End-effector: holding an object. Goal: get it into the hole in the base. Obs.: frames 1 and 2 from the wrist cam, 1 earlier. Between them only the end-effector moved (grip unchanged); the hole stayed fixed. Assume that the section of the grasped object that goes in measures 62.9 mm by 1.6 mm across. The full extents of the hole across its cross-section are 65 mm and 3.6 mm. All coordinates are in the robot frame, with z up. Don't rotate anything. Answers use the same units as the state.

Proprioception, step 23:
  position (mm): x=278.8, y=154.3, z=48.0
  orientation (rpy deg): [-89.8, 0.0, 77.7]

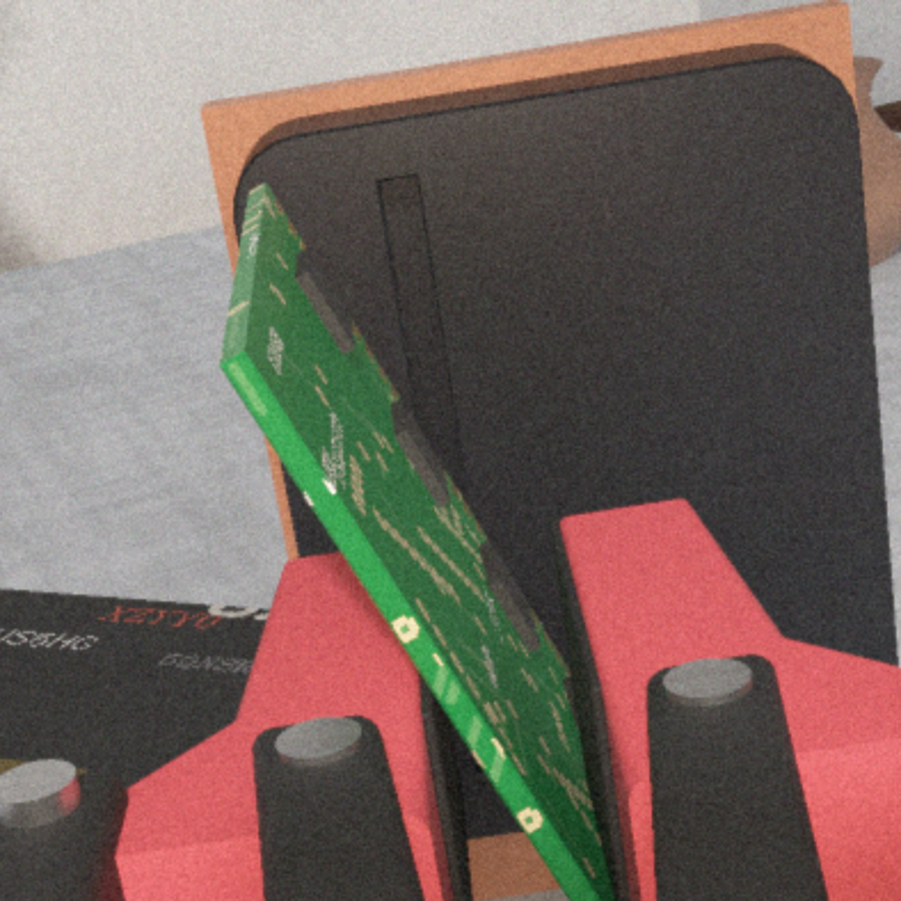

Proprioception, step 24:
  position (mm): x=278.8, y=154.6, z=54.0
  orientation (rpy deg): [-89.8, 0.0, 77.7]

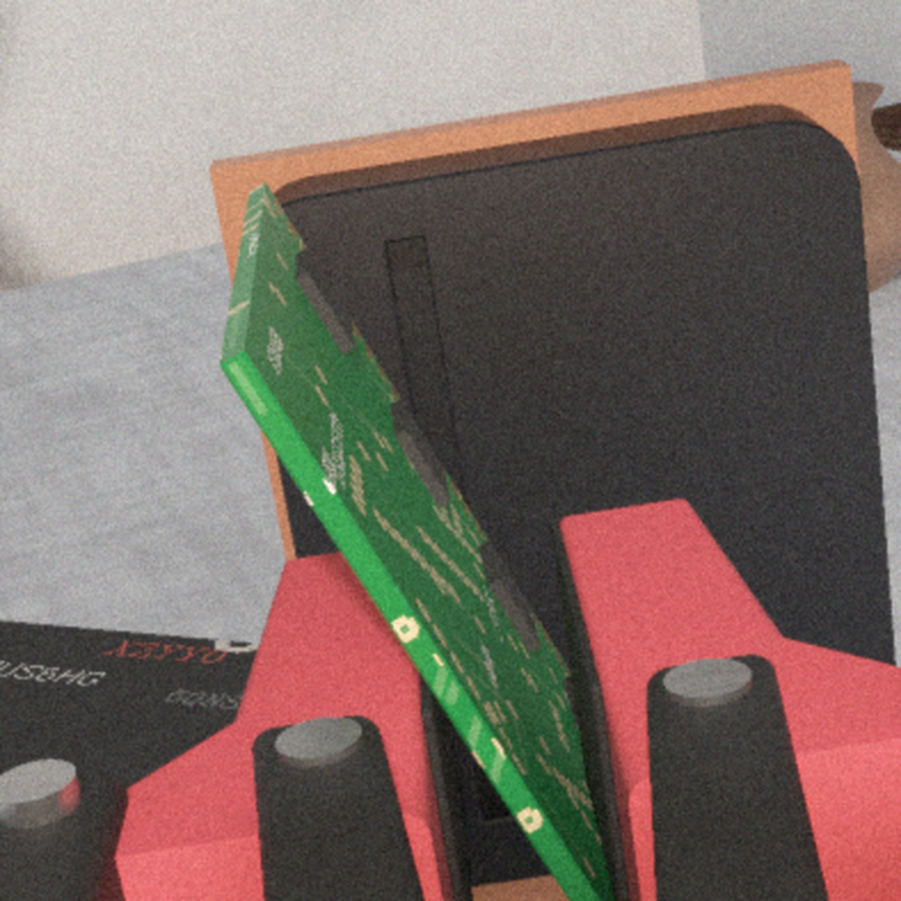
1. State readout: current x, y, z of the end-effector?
x=278.8, y=154.6, z=54.0
